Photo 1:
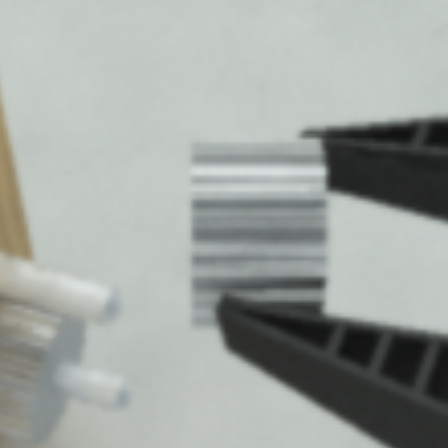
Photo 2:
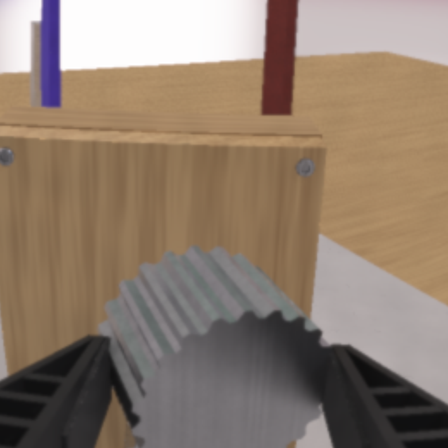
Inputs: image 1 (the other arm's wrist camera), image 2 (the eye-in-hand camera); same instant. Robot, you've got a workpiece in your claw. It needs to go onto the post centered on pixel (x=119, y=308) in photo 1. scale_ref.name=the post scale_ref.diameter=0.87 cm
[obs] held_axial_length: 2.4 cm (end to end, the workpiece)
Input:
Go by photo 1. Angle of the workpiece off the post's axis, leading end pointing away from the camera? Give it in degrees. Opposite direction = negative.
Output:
-11
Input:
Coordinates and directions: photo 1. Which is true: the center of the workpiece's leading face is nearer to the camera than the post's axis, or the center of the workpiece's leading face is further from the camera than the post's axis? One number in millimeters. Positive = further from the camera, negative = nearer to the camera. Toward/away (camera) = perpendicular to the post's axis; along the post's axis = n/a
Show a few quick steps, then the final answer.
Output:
Photo 1: leading end at [192, 234], post at [119, 308]
Photo 2: leading end at [189, 328], post at [184, 408]
Let g be the gap along the axis, d the offset away from photo 1's camera, and s the offset downward in photo 1
s ≈ -18.2 mm
In photo 1 it looks 9.1 mm out along the axis: 0.97 g + 0.24 d + 0.01 s = 9.1
In photo 2 it looks 0.8 mm across the axis (right is positive): 0.52 d - 0.85 s = 0.8
Solving: g = 16.5 mm, d = -28.2 mm
=> -28.2
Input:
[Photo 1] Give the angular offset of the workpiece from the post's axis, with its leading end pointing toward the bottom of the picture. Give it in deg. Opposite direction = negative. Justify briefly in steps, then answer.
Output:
Leading end at [192, 234]
20 mm back along its center line: [299, 233]
If it were straight, that would be at [295, 262]
The difference has a component of 30.3 px toward the top of the picture
At about 5.4 px/mm, that's 30.3 / 5.4 = 5.6 mm
Its tail end leans asin(5.6 / 20) = 16° that way, so its leading end points toward the bottom of the picture
=> 16
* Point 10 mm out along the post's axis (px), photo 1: [163, 321]
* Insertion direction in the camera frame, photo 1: [-0.94, -0.27, 0.18]
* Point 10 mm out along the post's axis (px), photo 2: [184, 435]
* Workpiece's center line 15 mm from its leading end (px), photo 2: [218, 373]
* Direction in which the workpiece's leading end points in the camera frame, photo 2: [-0.40, -0.16, 0.90]
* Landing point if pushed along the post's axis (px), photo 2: [189, 286]
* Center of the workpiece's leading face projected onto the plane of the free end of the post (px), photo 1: [109, 210]
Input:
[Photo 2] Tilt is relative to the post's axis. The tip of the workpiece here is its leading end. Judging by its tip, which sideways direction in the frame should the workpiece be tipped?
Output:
Right
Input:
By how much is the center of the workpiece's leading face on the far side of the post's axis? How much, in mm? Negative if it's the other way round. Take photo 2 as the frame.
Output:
-33.5
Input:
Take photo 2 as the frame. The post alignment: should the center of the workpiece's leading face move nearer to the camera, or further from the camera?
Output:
Further
